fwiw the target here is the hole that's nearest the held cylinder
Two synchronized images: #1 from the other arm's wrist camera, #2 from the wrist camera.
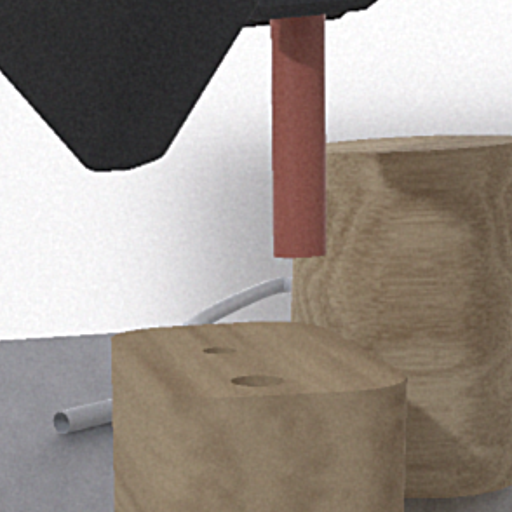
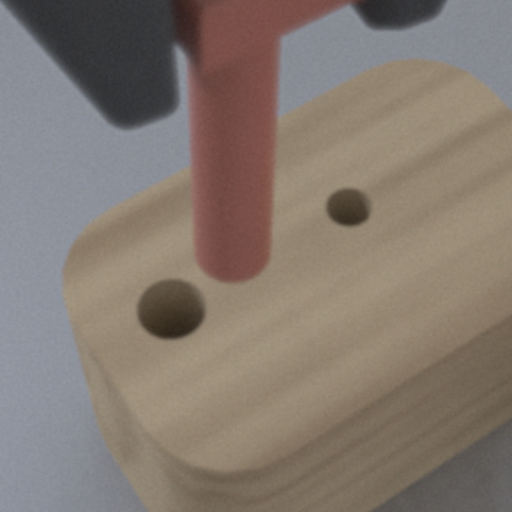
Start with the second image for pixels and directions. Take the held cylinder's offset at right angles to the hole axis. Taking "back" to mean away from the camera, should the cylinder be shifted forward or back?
back
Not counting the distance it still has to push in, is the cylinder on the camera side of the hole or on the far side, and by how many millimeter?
On the camera side, 4.0 mm.
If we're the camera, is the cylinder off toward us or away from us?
toward us
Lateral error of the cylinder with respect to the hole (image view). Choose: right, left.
Right
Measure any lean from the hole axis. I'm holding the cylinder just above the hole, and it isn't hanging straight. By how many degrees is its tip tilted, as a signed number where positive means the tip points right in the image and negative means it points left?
-2°
